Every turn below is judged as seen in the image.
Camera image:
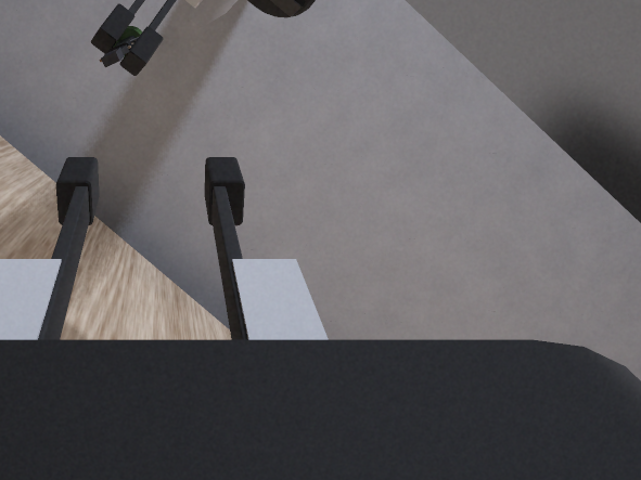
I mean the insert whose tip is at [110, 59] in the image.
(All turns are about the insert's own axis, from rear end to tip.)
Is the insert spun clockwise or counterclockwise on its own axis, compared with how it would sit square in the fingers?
clockwise
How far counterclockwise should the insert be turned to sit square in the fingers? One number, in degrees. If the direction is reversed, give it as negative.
28
